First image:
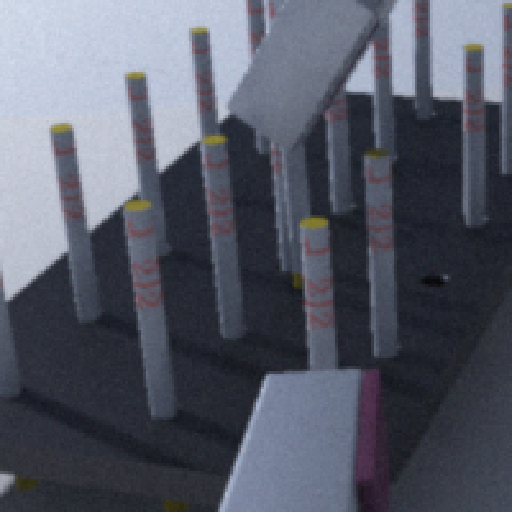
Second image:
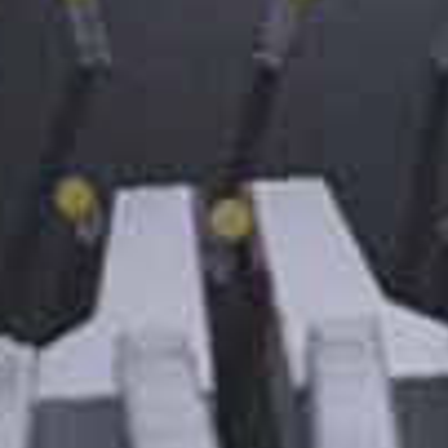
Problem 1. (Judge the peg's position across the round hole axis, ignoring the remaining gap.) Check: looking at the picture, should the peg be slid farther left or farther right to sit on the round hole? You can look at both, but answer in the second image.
Farther right

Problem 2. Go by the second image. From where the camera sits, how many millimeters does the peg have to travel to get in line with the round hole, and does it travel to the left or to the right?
9.9 mm, to the right

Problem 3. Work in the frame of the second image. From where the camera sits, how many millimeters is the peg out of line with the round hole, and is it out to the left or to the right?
9.9 mm, to the left

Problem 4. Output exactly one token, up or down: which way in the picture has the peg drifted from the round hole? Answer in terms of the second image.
up
